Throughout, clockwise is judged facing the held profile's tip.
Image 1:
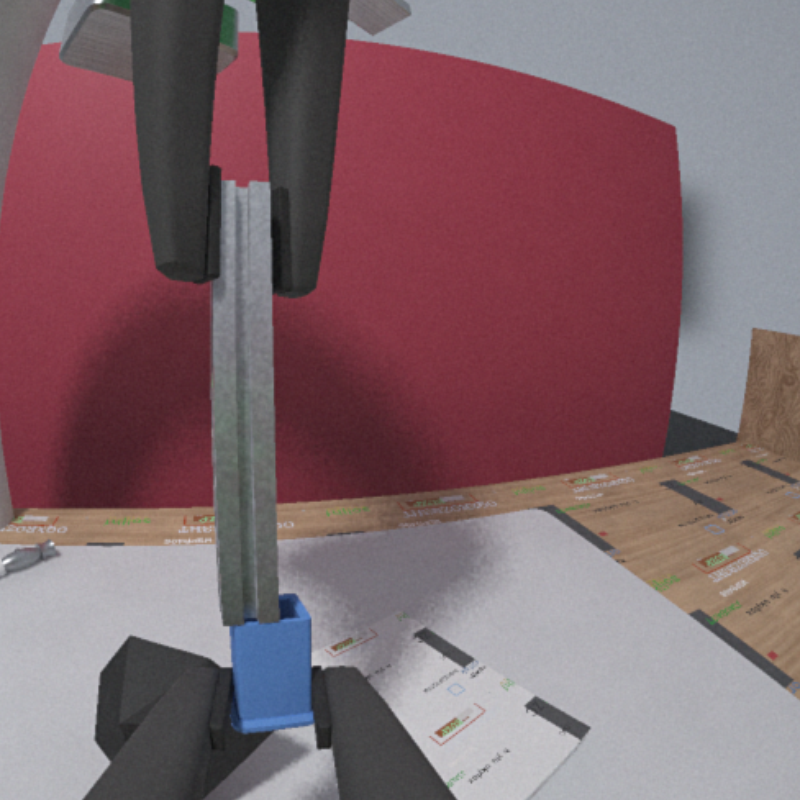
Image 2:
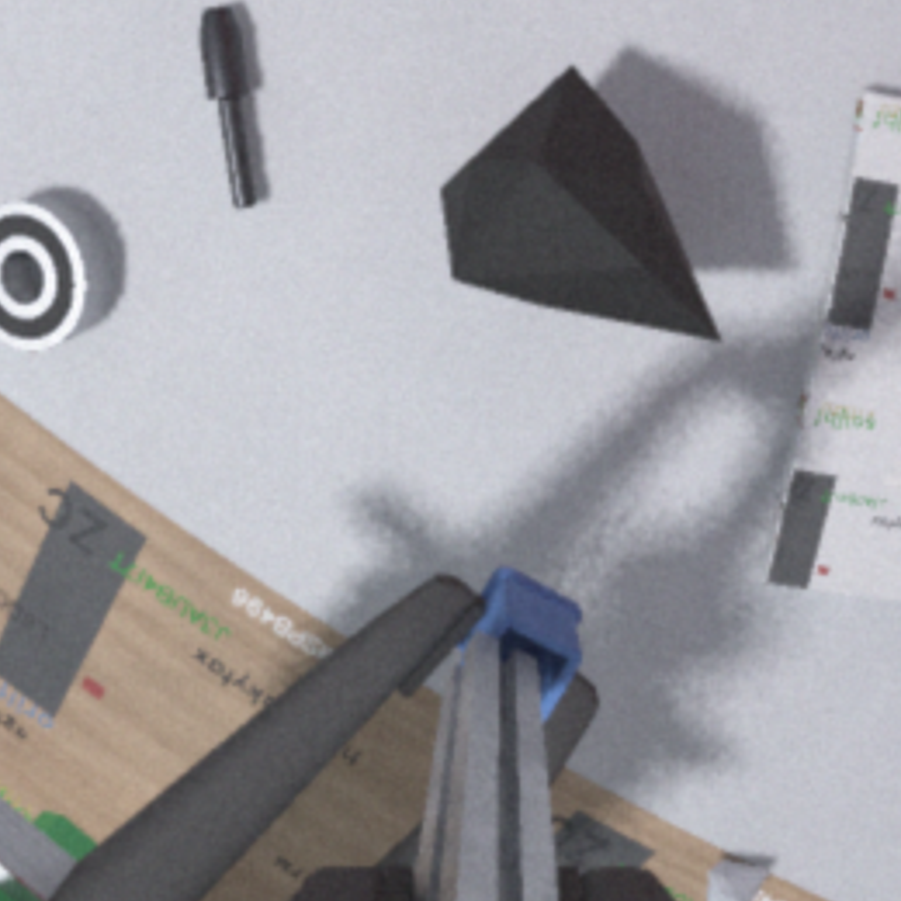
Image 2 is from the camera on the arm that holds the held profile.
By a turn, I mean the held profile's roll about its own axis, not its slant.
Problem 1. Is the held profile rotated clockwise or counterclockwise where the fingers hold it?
counterclockwise
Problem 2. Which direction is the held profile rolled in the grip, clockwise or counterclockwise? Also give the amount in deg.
counterclockwise, 30°
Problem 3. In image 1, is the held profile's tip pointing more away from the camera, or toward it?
away
